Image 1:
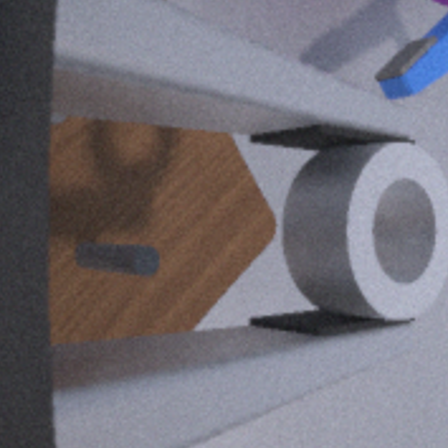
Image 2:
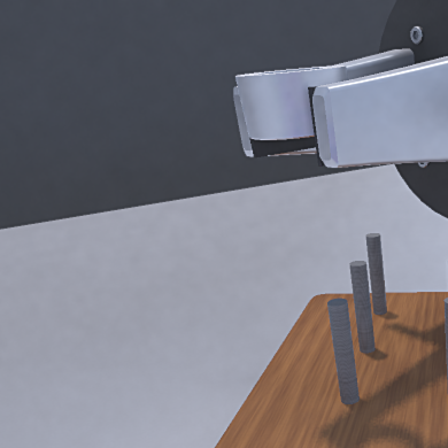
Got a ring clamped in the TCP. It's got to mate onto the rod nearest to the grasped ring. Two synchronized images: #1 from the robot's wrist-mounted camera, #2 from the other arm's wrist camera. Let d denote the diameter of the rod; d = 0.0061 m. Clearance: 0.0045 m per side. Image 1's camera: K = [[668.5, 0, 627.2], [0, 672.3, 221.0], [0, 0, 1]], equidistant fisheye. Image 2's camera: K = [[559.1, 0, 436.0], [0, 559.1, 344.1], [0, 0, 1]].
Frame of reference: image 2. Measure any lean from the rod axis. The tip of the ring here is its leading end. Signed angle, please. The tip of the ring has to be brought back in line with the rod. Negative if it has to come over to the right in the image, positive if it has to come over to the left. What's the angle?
2°

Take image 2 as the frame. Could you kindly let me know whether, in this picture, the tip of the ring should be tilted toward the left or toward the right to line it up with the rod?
The tip should be tilted toward the left.

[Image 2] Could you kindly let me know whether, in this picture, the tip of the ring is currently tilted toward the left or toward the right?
The tip is tilted toward the right.

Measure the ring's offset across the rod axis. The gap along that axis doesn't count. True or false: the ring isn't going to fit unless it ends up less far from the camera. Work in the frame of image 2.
False

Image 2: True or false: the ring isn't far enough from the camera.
True

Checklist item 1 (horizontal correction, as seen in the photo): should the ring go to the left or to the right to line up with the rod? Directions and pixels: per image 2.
Right
